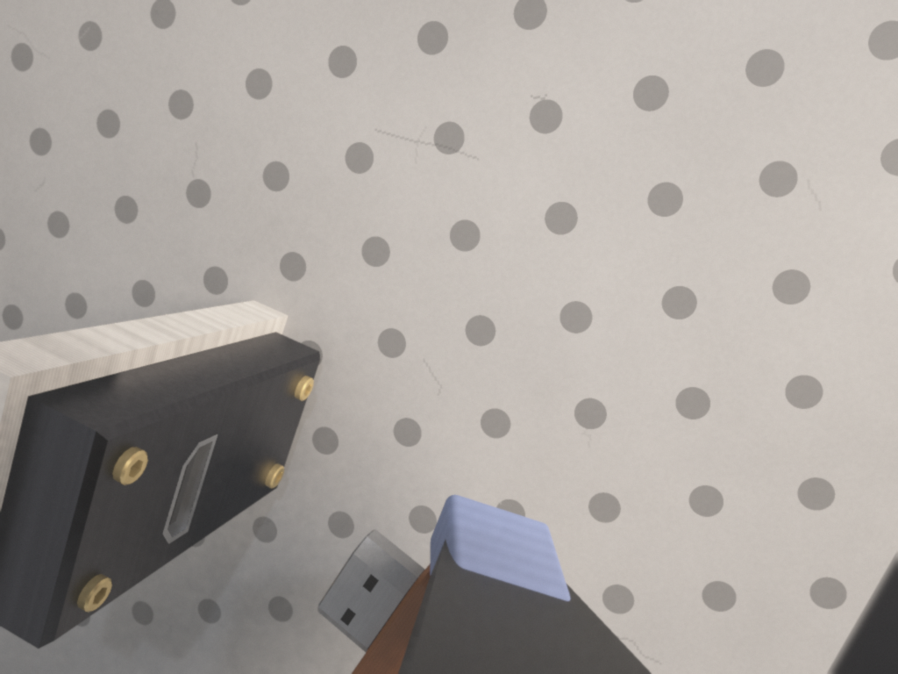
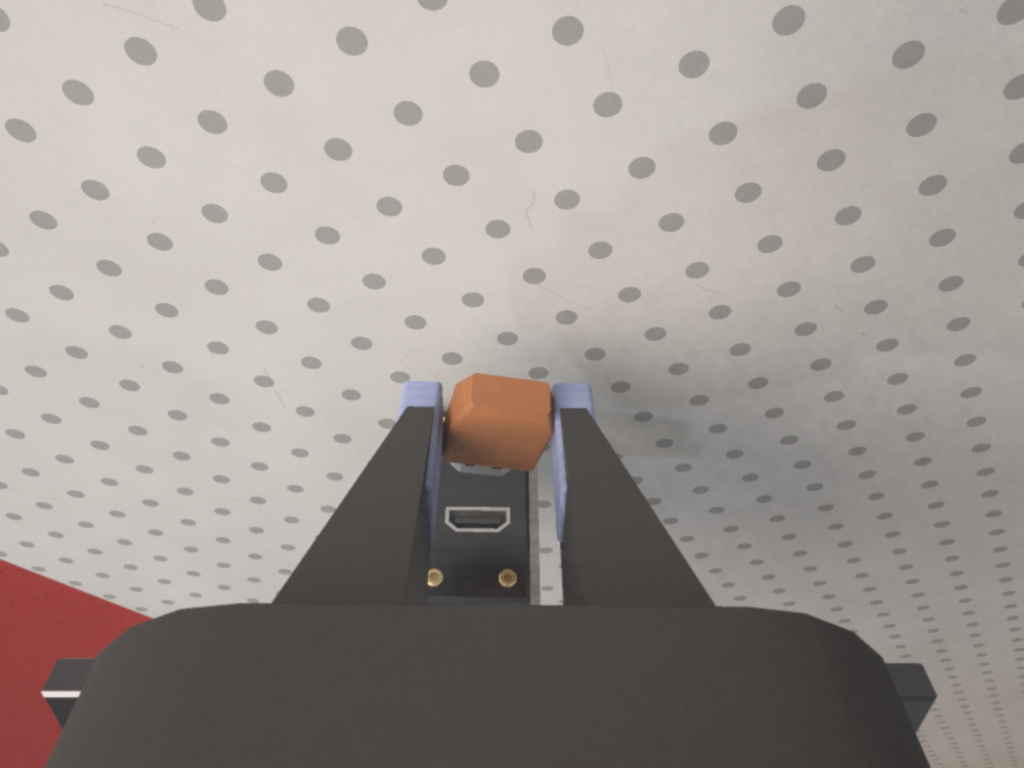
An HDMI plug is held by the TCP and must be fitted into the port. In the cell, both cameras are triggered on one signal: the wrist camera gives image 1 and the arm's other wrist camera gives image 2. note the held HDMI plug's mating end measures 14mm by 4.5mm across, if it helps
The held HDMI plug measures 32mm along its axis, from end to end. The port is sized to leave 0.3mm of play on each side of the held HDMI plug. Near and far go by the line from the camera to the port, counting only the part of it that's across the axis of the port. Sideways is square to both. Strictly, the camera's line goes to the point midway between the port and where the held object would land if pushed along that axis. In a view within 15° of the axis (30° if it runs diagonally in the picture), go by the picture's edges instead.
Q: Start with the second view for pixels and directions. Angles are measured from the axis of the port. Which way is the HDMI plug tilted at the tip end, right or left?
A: Left
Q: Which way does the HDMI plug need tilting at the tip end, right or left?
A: Right
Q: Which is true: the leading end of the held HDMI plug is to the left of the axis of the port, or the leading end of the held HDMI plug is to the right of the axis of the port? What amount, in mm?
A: Right, 0.9 mm
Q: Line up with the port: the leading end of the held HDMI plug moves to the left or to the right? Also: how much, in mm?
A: Left, 0.9 mm
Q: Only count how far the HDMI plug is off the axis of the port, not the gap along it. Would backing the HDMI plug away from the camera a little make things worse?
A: Yes
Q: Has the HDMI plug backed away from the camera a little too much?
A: Yes
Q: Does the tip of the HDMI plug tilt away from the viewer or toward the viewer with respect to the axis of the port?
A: Away
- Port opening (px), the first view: (187, 491)
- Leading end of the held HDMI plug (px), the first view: (342, 572)
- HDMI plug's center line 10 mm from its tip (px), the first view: (399, 620)
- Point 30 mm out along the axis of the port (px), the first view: (375, 588)
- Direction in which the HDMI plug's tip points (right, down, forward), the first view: [-0.80, -0.57, 0.20]
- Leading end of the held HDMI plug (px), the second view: (480, 465)
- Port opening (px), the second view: (477, 519)
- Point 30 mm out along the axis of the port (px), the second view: (475, 458)
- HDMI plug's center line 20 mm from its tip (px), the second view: (498, 423)
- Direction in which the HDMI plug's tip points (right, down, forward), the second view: [-0.22, 0.53, 0.82]
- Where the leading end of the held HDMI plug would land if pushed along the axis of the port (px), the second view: (481, 515)
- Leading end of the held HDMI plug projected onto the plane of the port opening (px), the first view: (191, 494)
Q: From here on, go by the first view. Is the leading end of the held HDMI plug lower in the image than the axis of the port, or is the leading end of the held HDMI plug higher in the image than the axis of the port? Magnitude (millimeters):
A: Lower, 0.1 mm
